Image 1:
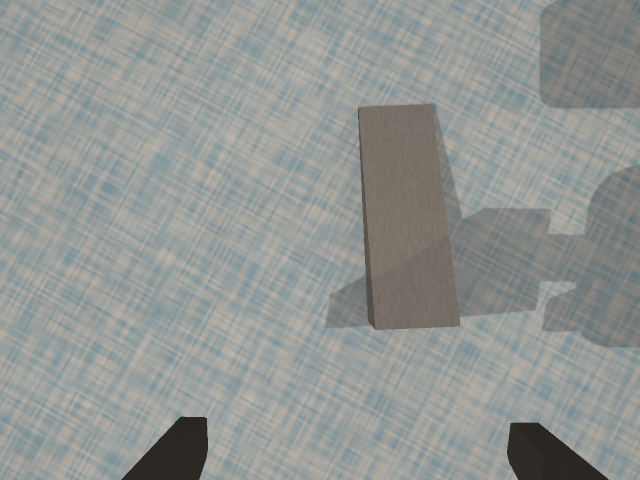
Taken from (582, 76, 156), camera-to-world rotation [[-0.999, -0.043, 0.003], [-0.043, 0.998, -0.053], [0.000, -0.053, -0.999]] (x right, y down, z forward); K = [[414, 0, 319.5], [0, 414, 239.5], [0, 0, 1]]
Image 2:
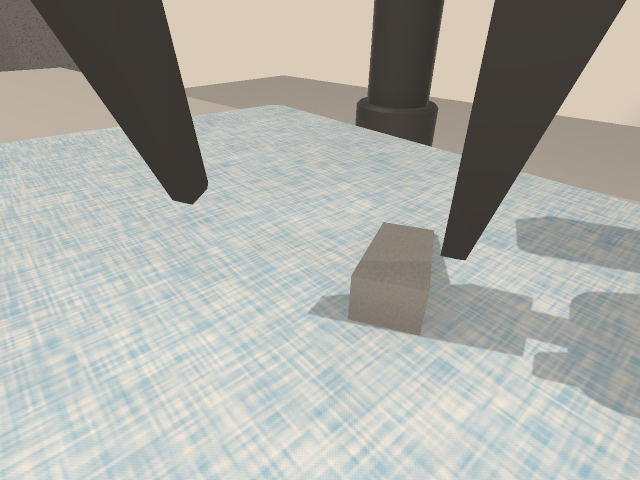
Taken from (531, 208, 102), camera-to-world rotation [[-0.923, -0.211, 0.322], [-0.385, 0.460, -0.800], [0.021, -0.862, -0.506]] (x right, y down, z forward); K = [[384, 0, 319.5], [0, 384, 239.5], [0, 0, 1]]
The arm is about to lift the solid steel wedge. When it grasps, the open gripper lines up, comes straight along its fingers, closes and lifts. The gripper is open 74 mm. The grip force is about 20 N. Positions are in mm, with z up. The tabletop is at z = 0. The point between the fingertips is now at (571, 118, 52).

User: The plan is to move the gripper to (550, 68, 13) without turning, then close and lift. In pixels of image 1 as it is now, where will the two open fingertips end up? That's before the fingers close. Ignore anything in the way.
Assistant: (305, 241) and (517, 244)

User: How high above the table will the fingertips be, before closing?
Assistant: 13 mm

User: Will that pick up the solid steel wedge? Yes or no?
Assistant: Yes
